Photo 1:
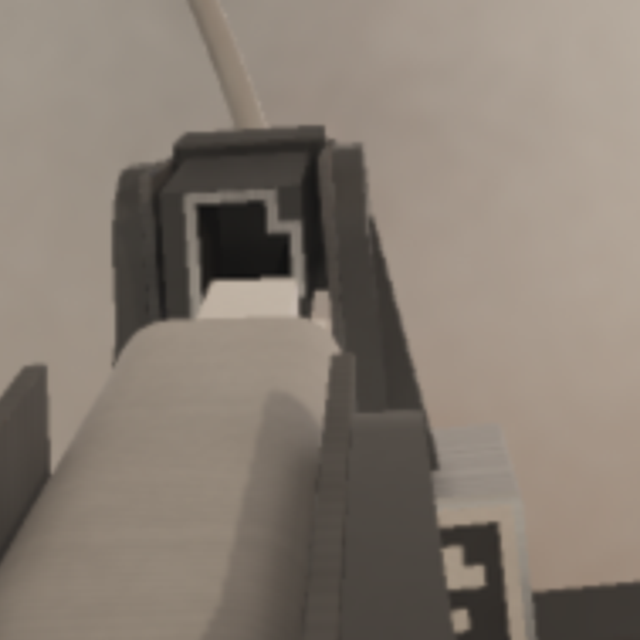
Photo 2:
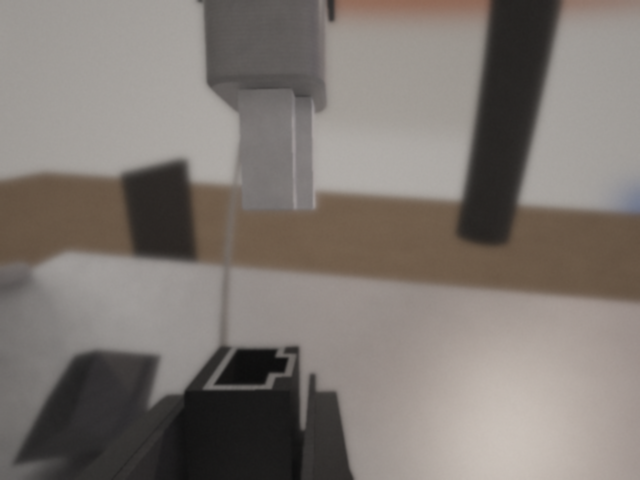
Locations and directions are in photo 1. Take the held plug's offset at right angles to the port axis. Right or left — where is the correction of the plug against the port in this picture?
Left
